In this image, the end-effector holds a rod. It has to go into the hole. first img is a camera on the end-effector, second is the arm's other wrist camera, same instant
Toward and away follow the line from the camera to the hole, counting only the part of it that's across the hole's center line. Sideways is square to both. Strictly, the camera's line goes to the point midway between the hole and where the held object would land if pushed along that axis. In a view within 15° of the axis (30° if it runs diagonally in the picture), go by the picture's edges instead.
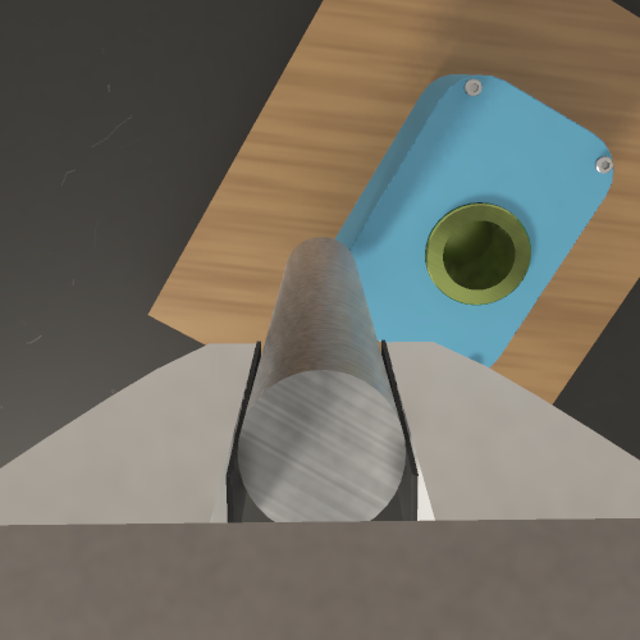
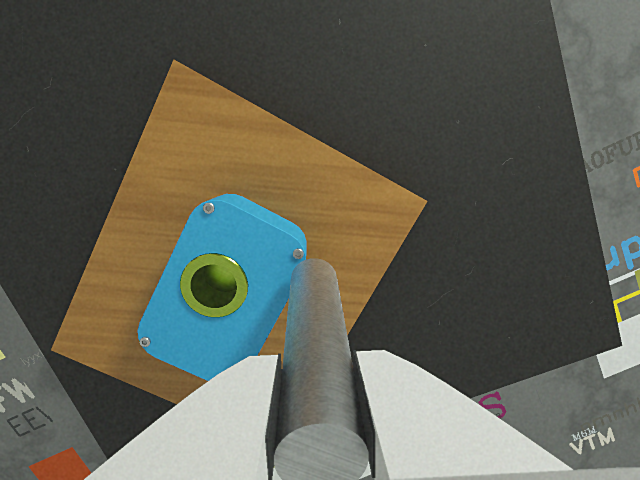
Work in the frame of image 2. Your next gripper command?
Swing the rod's rear end 3 degrees left and 6 degrees towards the camera, pivoting on its tip. Shift the rod 36.1 mm left and 18.4 mm away from the camera. Then slide it straight in.
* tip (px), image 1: (321, 273)
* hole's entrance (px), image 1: (479, 255)
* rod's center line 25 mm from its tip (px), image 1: (321, 303)
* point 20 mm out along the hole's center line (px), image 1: (505, 286)
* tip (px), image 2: (313, 279)
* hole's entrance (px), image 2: (213, 286)
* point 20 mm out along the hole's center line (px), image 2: (198, 306)
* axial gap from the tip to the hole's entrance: 4.2 mm
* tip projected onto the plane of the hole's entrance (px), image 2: (313, 276)
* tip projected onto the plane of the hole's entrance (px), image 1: (321, 267)
